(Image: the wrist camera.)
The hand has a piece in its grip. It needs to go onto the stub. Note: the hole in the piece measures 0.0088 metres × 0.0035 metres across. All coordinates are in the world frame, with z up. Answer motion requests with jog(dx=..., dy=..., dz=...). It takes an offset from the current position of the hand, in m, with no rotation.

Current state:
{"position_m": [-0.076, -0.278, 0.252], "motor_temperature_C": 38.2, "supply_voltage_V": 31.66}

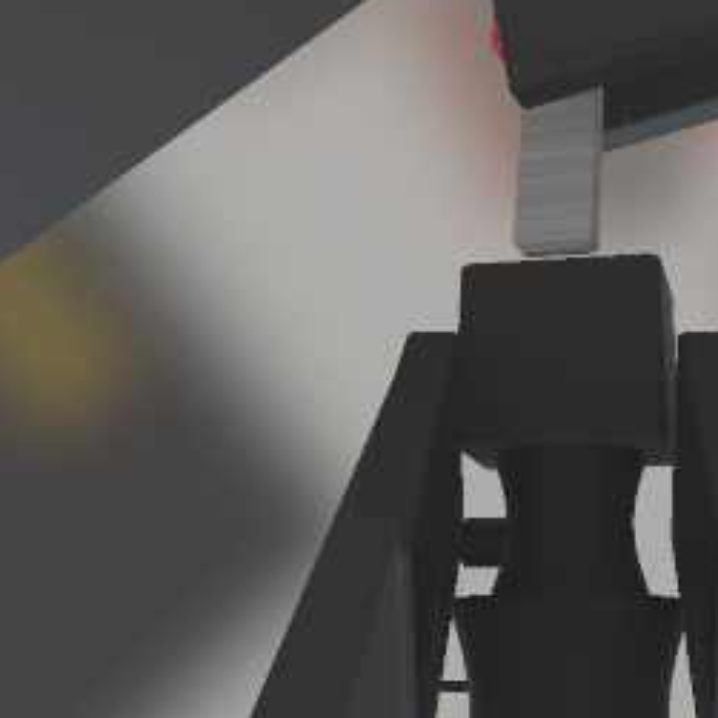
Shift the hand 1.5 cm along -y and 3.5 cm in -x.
jog(dx=-0.035, dy=-0.015, dz=0.000)
